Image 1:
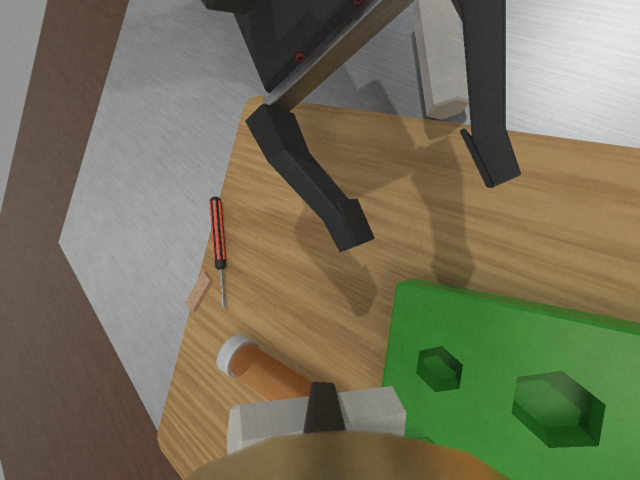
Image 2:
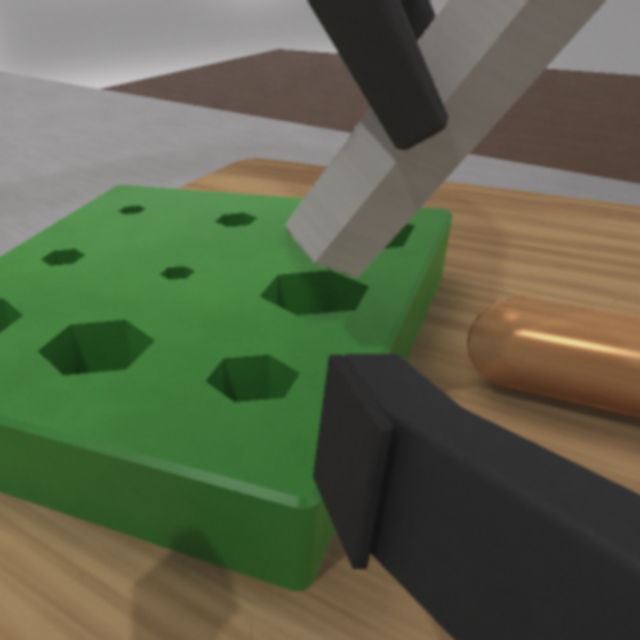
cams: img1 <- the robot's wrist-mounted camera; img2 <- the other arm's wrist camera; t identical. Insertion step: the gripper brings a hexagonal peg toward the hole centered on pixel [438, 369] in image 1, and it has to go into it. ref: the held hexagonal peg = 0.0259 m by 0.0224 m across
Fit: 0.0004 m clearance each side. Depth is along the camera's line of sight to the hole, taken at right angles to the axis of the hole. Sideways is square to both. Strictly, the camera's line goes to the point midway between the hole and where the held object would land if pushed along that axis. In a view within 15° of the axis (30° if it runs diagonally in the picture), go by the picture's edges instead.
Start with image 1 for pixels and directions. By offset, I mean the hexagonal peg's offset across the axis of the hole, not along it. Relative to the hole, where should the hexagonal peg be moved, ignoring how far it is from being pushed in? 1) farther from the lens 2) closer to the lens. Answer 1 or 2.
2
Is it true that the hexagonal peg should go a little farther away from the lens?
No
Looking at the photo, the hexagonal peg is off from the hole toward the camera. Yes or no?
No
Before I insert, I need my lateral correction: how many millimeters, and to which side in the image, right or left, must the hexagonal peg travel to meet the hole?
8.2 mm, right
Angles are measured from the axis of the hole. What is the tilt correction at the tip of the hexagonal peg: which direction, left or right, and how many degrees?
Left, 31°
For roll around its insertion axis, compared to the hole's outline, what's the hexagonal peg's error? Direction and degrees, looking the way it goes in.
Counterclockwise 4°
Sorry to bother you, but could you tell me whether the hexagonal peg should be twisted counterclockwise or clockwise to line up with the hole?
Clockwise
